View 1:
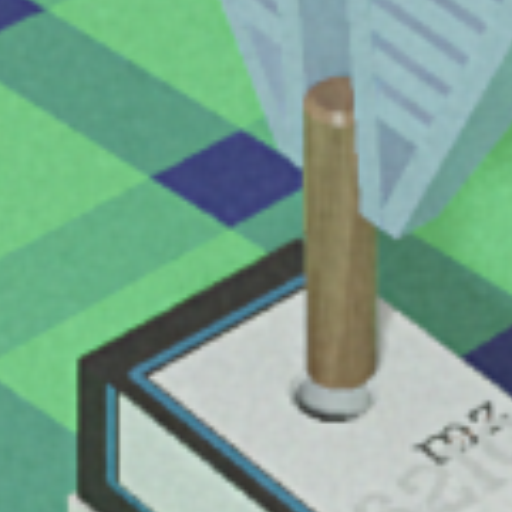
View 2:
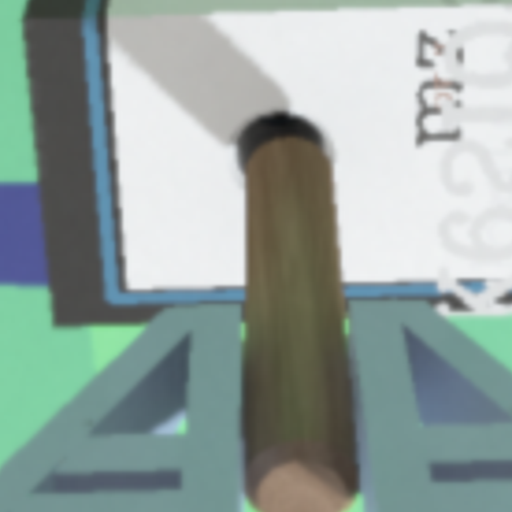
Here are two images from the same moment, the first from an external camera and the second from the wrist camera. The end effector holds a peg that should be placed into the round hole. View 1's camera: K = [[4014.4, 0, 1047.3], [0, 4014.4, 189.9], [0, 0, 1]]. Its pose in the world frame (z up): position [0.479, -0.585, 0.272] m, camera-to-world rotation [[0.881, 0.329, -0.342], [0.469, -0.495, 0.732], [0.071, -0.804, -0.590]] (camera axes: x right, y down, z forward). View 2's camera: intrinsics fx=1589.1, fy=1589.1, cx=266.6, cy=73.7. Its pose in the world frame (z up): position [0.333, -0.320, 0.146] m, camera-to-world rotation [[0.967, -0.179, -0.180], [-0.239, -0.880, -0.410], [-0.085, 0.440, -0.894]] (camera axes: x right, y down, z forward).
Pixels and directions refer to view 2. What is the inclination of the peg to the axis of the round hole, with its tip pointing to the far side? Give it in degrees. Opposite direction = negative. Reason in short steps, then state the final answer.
If it were straight, the peg would be seen about 30° from end-on
It's seen about 32° from end-on
Its rear end leans 32 - 30 = 2° to the far side, so its tip points to the near side
=> -2
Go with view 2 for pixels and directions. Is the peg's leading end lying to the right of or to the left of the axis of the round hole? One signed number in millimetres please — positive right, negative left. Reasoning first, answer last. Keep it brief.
Tip at (289, 170), round hole at (280, 156)
Gap along the axis ≈ 2.5 mm
Pushed straight in, it lands at (288, 152)
Its miss has a component of 7.8 px right
Scale that way ≈ 14.35 px/mm
Offset = 7.8 / 14.35 = 0.5 mm
=> 0.5
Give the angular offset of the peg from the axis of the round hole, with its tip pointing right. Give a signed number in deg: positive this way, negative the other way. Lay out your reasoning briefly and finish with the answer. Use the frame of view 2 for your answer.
Tip at (289, 170)
30 mm back along its center line: (301, 477)
If it were straight, that would be at (306, 458)
The difference has a component of 5.6 px left
At about 19.43 px/mm, that's 5.6 / 19.43 = 0.3 mm
Its rear end leans asin(0.3 / 30) = 1° that way, so its tip points right
=> 1
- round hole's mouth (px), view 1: (333, 391)
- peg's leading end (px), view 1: (341, 372)
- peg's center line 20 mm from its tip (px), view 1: (341, 198)
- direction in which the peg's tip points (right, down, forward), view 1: [-0.11, 0.74, 0.66]
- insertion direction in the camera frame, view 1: [-0.15, 0.76, 0.64]
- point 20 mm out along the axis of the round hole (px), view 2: (288, 322)
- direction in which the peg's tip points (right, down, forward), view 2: [-0.01, -0.48, 0.88]
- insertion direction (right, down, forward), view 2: [-0.02, -0.44, 0.90]
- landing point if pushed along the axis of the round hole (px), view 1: (340, 393)
